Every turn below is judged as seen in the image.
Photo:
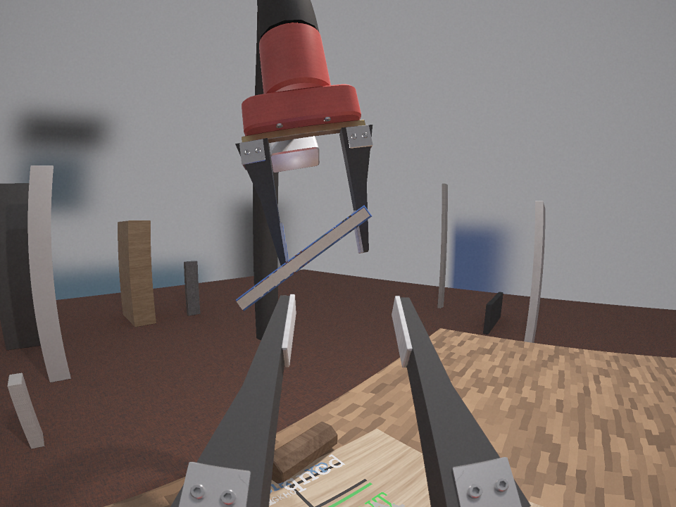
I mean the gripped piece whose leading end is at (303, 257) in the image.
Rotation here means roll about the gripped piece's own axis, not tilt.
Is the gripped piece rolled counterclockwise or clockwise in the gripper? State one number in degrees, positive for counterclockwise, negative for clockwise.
27
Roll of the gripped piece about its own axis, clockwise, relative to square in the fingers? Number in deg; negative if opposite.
-27
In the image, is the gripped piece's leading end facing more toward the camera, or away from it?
toward
